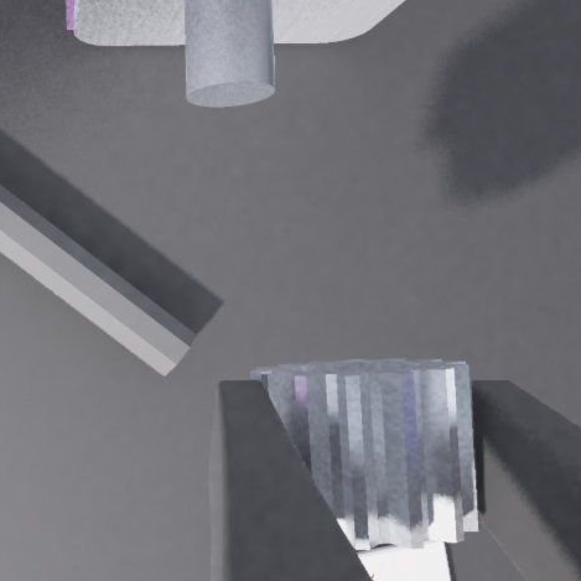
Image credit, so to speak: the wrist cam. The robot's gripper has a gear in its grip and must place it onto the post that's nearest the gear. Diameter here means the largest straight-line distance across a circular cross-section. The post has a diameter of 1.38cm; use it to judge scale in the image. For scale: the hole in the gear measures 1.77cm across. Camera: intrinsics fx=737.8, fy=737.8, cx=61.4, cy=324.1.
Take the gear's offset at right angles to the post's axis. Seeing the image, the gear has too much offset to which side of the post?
The right

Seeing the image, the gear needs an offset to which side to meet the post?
The left

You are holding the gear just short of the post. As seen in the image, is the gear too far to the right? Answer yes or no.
Yes

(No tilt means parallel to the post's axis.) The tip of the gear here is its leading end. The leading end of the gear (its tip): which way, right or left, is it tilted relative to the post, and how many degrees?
Left, 2°

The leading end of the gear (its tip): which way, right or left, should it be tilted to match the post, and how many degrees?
Right, 2°

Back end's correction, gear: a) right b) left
b

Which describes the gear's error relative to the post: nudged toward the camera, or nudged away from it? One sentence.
It's nudged toward the camera.
